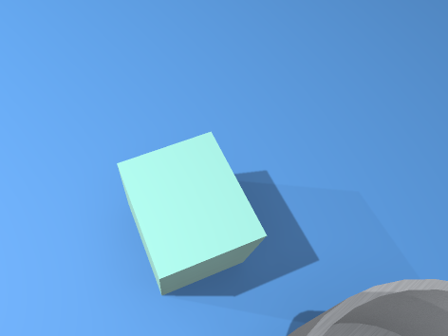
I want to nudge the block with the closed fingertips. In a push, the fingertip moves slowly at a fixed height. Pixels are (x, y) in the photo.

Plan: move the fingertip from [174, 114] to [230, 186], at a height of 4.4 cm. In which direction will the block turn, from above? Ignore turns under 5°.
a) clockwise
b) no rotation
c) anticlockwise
a

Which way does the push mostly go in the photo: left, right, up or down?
down
